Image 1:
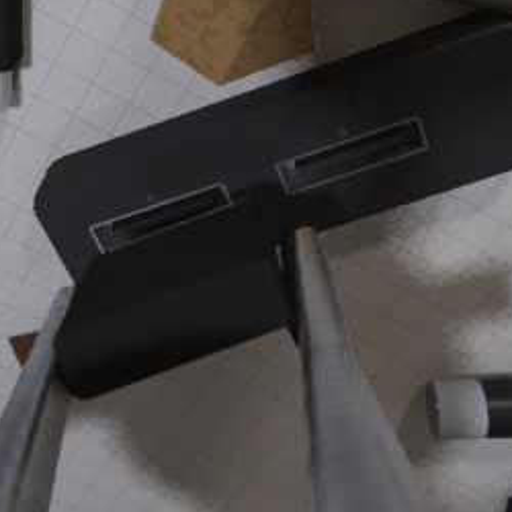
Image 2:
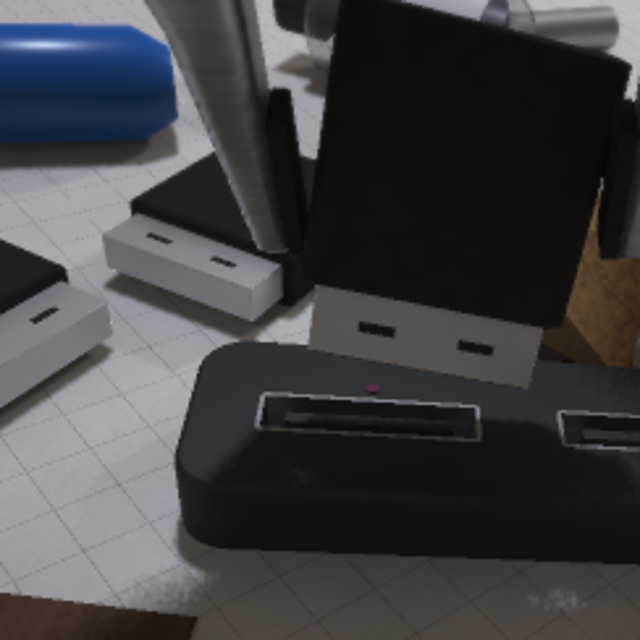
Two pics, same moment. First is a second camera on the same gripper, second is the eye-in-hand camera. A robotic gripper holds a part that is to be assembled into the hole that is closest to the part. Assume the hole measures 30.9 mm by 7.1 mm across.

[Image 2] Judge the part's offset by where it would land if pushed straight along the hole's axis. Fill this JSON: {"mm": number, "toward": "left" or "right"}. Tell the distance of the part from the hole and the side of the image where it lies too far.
{"mm": 6.4, "toward": "right"}
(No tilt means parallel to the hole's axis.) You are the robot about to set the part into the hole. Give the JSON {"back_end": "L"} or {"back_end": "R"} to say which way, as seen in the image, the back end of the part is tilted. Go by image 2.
{"back_end": "R"}
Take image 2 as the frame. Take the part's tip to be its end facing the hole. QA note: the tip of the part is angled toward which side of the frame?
Left
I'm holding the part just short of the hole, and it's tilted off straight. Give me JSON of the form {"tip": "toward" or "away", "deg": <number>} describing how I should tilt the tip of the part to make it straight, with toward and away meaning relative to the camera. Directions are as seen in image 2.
{"tip": "away", "deg": 15}
